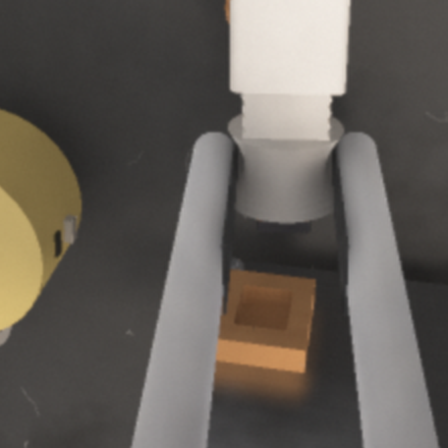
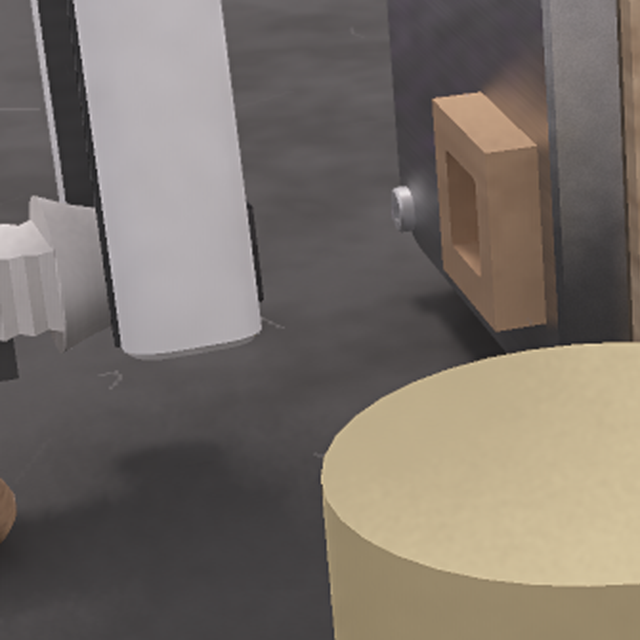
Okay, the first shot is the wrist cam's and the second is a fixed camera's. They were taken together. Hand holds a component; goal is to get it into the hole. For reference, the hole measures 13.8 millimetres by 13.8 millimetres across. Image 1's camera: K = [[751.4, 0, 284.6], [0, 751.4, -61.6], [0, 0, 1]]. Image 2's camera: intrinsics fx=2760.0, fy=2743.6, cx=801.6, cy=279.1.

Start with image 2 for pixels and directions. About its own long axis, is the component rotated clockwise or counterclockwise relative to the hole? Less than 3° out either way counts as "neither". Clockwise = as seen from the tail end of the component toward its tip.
counterclockwise
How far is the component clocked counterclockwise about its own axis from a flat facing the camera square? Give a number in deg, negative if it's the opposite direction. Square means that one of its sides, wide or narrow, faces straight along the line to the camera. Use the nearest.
-13
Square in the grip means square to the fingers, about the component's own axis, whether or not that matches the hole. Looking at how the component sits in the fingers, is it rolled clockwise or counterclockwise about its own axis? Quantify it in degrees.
0°
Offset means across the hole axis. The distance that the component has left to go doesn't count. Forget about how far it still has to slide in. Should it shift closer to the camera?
Yes
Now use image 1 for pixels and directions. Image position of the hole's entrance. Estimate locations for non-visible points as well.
[264, 307]
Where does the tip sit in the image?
[283, 216]
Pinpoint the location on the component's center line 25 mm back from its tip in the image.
[285, 130]
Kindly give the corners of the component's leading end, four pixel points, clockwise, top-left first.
[259, 200], [307, 201], [309, 233], [257, 232]
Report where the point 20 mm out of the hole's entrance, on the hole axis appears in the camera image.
[265, 243]
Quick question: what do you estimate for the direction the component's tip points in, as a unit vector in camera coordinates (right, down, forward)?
[-0.02, 0.96, 0.29]
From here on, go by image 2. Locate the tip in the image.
[248, 244]
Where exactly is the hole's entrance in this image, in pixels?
[463, 213]
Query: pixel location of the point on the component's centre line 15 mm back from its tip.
[132, 261]
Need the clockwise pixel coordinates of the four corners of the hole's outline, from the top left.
[445, 148], [475, 180], [481, 279], [451, 244]
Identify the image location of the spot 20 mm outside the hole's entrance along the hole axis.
[313, 235]
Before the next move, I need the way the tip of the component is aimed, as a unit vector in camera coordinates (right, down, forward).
[0.92, -0.16, 0.36]
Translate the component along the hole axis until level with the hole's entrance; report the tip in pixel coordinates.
[454, 212]
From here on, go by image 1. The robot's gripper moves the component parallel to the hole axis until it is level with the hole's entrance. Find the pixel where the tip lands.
[281, 305]
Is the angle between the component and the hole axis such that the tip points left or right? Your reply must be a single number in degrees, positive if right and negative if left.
0
